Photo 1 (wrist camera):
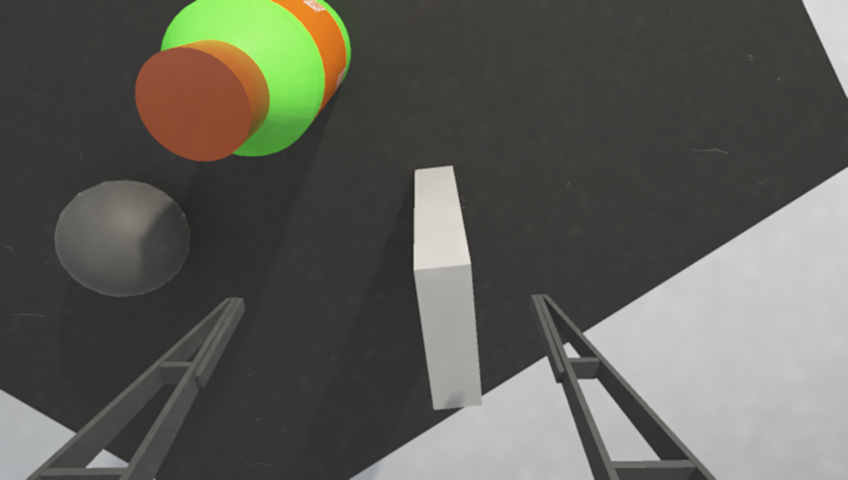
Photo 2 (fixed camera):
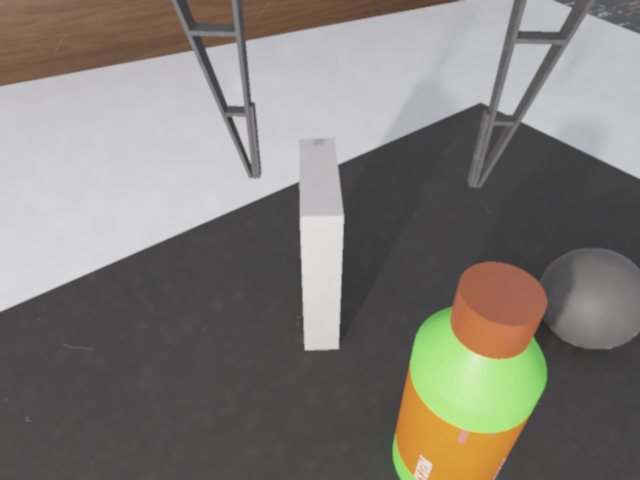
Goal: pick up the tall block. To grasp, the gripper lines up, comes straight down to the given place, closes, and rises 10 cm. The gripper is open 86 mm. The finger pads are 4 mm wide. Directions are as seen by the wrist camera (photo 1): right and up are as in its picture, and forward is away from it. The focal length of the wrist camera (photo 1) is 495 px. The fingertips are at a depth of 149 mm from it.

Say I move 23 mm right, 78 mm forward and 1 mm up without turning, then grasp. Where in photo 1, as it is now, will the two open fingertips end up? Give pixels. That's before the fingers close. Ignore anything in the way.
(356, 279) and (543, 277)

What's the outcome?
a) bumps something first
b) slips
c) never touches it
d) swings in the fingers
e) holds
e

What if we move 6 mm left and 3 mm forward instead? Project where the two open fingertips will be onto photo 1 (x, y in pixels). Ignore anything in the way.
(227, 302) and (508, 299)

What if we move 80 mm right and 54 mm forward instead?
(487, 286) and (696, 284)
